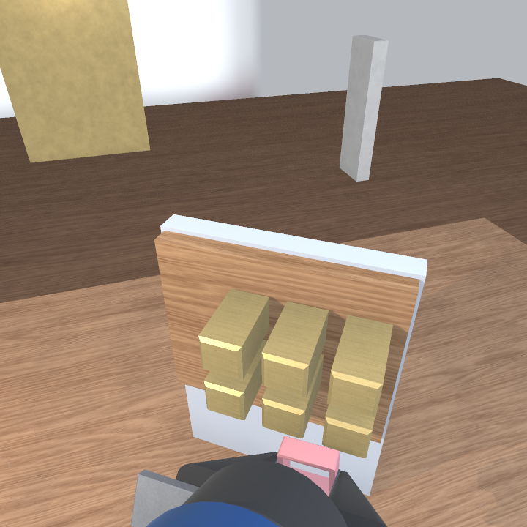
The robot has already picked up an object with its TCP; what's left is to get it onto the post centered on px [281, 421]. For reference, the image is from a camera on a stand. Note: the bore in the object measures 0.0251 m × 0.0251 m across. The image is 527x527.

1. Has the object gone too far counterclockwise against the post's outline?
Yes

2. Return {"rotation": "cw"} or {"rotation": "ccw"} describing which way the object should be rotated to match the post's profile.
{"rotation": "cw"}

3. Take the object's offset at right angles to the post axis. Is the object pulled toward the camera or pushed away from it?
pushed

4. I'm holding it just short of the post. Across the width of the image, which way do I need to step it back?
To the left.
